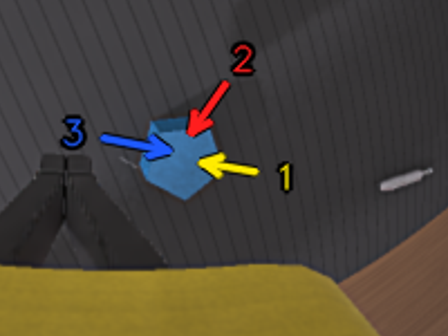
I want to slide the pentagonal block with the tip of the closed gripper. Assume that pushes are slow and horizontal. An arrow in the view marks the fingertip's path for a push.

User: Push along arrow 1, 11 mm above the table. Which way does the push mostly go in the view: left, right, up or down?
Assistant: left

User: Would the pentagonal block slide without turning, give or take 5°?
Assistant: Yes
